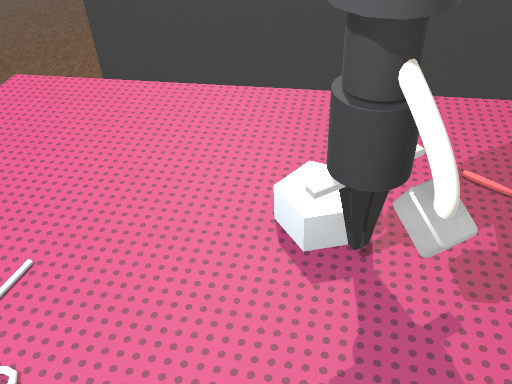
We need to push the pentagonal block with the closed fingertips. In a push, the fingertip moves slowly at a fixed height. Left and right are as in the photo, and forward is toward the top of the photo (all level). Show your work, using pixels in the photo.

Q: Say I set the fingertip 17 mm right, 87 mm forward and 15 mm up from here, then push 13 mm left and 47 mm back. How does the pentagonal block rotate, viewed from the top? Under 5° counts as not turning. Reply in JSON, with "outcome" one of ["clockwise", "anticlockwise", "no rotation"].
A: Center of mass: (321, 204)
Path: (362, 168) to (356, 200)
Looking along the push, its line passes 30 mm left of the center of mass.
Pushing on the left turns it clockwise.
Answer: {"outcome": "clockwise"}
